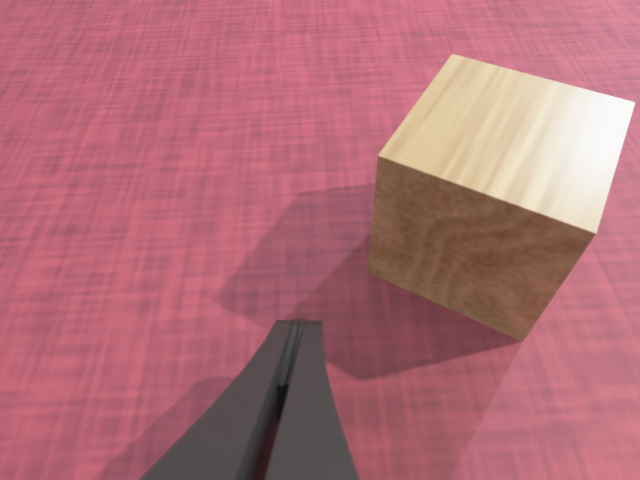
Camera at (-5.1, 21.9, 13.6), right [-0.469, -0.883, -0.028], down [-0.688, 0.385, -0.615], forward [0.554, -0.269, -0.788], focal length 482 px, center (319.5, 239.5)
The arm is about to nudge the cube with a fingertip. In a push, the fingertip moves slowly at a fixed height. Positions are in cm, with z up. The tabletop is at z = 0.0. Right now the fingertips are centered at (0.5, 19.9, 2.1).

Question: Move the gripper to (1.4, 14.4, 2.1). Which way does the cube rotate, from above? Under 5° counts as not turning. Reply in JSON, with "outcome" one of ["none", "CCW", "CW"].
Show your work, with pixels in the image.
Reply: The push goes from (300, 333) to (447, 232).
In the image, it goes mostly right.
The center of mass is at (487, 196). Projected to the push's height, it's at (483, 207).
The push's line passes through the center of mass.
Pushing right, through the center of mass, slides it with almost no turn.
Answer: {"outcome": "none"}

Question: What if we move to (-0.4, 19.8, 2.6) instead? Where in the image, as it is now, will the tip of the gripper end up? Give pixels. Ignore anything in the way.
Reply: (317, 350)
